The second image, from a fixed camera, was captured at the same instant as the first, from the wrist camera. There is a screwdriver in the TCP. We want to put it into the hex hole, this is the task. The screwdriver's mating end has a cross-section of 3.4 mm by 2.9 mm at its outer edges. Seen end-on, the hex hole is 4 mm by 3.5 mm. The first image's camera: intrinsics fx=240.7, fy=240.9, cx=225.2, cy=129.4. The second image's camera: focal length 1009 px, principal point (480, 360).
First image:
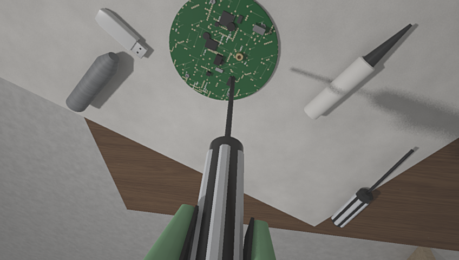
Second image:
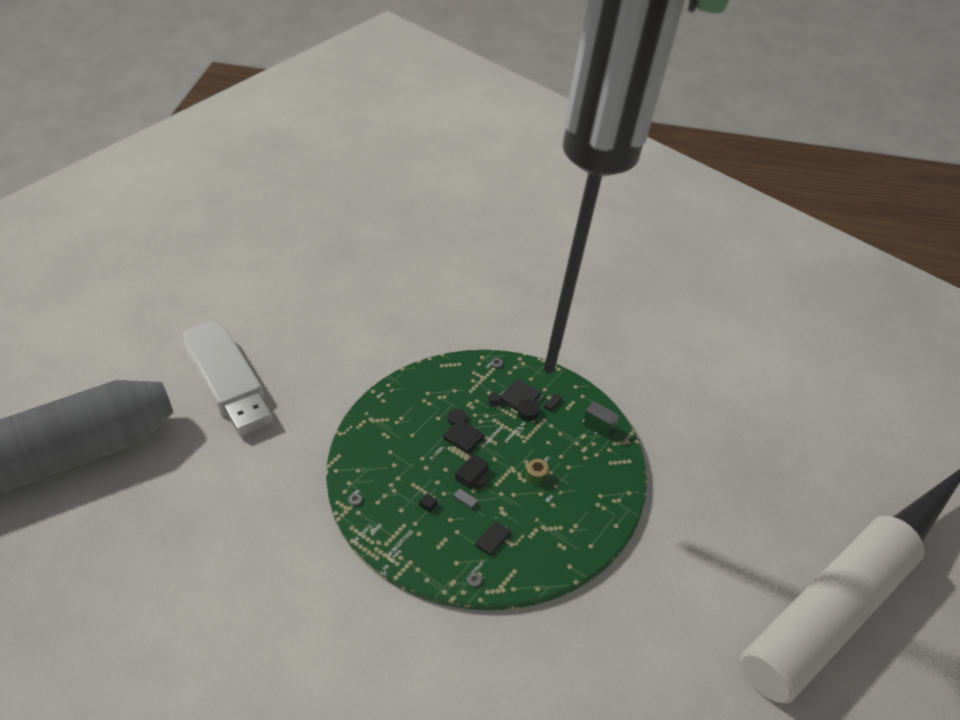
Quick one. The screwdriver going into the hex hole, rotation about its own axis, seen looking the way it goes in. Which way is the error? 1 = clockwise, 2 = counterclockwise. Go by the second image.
2
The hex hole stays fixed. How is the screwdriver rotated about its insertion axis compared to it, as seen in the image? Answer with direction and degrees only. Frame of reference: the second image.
counterclockwise 16 degrees
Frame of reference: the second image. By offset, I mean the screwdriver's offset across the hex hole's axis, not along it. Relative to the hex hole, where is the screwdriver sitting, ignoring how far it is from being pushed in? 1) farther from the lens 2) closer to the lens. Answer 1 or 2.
1
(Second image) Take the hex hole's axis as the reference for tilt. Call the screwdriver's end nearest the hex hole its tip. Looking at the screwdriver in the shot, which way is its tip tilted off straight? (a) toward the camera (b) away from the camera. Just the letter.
b
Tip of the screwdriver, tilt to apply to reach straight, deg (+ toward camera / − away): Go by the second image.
3°
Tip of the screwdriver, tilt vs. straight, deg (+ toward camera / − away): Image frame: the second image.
-3°
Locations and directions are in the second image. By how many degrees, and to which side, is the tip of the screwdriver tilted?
5° to the left
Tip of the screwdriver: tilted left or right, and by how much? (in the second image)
Left by 5°
